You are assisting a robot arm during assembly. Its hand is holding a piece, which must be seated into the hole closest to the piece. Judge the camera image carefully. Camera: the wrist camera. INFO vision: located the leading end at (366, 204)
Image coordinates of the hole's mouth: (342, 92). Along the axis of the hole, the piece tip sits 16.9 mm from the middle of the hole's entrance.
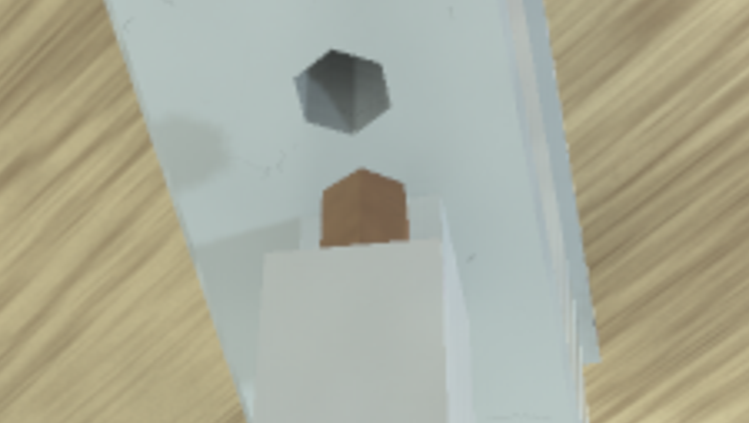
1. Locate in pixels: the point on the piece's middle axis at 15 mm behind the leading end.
(364, 307)
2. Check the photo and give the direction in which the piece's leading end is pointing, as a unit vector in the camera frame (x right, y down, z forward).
[-0.01, -0.69, 0.72]
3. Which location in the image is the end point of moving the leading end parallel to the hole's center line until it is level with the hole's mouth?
(367, 102)
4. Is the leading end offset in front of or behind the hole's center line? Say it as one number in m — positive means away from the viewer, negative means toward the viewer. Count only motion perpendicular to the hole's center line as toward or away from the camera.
0.0010
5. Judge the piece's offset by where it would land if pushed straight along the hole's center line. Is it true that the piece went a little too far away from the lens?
Yes
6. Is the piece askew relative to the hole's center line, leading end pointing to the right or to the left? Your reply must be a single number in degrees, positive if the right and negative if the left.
0
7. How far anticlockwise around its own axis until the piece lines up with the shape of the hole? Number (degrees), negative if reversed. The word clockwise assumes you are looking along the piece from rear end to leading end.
5
